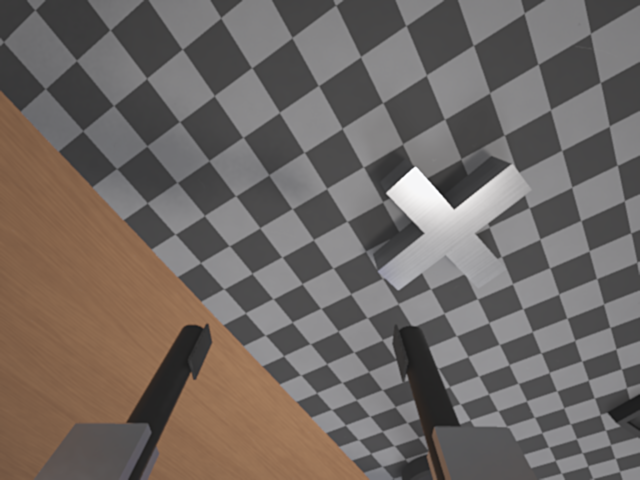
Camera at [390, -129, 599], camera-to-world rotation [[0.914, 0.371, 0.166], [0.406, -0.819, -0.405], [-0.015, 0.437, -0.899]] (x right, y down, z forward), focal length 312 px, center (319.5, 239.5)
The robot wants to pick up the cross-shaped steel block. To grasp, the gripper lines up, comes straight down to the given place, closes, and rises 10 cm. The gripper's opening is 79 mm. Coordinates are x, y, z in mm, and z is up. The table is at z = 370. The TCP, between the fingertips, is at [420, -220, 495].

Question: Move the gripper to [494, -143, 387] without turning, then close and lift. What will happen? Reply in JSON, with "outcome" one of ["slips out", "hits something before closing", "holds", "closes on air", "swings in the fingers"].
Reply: {"outcome": "hits something before closing"}

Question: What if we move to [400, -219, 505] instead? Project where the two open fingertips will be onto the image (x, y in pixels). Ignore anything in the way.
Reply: [154, 331] and [354, 333]

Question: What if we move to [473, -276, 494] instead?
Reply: [279, 435] and [426, 437]

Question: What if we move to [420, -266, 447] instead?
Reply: [216, 330] and [341, 331]

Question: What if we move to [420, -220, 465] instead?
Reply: [229, 292] and [381, 292]
